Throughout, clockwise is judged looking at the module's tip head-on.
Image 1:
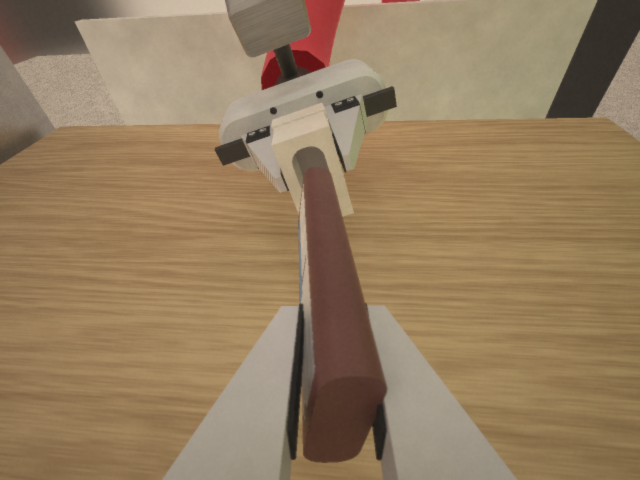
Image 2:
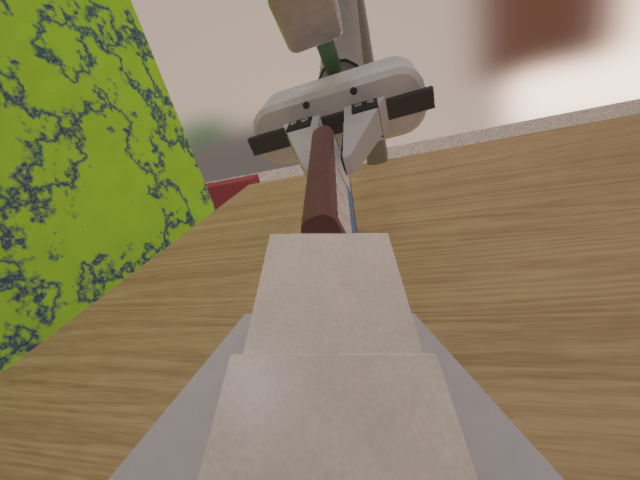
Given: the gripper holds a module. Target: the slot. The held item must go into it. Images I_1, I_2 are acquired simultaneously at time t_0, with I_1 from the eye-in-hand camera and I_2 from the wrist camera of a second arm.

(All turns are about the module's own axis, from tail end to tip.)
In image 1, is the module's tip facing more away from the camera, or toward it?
away
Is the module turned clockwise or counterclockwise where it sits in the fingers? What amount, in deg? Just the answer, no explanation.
counterclockwise, 9°
